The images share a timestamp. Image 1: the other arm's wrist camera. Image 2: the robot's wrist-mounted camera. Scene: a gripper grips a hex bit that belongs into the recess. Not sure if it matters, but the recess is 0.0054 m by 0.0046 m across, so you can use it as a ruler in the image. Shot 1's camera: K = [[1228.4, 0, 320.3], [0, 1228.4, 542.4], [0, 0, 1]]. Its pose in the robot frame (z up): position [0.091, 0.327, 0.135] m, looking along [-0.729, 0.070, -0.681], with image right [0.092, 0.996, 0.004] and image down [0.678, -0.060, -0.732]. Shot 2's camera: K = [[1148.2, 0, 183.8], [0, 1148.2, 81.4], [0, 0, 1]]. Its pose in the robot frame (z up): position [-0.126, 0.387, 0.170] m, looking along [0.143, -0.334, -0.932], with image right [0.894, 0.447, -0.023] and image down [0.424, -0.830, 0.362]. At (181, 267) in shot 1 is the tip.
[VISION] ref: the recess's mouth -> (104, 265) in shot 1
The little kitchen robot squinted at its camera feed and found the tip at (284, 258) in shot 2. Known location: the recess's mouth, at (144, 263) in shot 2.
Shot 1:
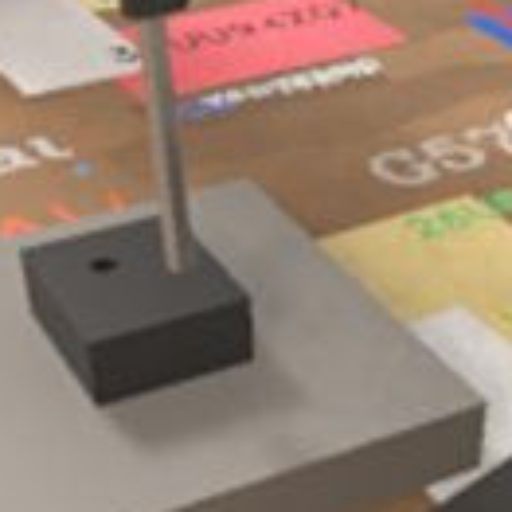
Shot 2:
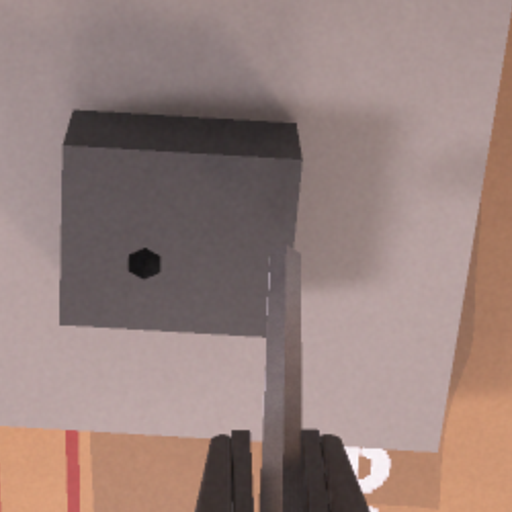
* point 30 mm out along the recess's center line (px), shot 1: (81, 92)
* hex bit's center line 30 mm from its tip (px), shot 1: (157, 76)
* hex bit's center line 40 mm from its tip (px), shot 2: (281, 459)
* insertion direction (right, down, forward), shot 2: [0.02, -0.36, 0.93]
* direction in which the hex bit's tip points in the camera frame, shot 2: [0.09, -0.37, 0.92]
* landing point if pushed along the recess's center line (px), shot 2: (281, 231)
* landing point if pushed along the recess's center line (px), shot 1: (185, 308)
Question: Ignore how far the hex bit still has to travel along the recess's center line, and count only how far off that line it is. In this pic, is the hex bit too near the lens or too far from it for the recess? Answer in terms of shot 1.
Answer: Too near
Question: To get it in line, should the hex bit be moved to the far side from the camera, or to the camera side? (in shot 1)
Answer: To the far side from the camera, 15.8 mm.
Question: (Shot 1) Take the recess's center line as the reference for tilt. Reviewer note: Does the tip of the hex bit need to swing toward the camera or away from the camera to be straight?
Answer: The tip needs to swing 3° away from the camera.
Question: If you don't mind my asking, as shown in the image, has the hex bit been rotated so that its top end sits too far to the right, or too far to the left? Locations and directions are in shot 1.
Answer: Its top end sits 2° too far to the left.
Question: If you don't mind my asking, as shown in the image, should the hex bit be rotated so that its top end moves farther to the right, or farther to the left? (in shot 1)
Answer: Its top end should move 2° farther to the right.
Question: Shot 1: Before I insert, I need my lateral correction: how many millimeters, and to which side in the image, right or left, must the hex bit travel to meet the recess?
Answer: 12.5 mm, left
